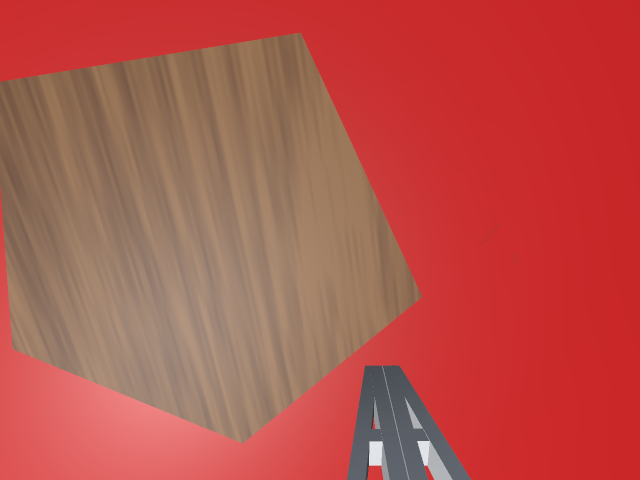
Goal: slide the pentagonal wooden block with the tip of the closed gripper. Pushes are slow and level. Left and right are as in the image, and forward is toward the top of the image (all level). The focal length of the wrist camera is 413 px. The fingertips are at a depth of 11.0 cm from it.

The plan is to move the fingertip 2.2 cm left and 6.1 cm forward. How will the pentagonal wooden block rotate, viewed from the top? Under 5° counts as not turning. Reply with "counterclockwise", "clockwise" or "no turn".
counterclockwise

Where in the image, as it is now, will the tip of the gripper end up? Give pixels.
(296, 136)

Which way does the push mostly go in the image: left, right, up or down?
up

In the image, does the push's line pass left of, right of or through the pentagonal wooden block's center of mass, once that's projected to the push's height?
Right of it
